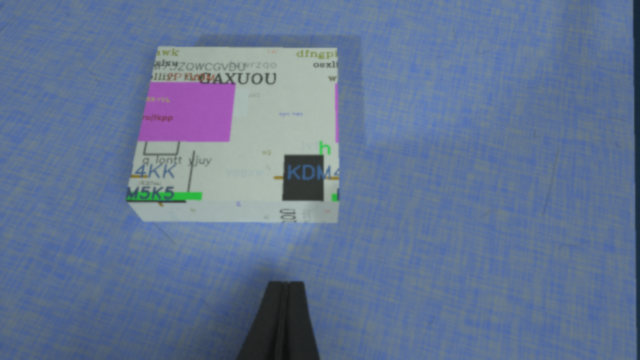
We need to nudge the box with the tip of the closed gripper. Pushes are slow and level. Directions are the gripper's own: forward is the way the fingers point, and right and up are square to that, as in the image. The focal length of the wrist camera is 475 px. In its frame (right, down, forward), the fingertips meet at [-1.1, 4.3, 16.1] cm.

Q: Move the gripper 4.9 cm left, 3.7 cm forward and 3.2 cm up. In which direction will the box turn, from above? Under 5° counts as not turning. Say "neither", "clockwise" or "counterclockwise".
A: clockwise

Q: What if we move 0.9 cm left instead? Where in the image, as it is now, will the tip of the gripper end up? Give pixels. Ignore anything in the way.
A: [259, 307]

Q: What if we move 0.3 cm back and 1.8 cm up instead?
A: [285, 267]
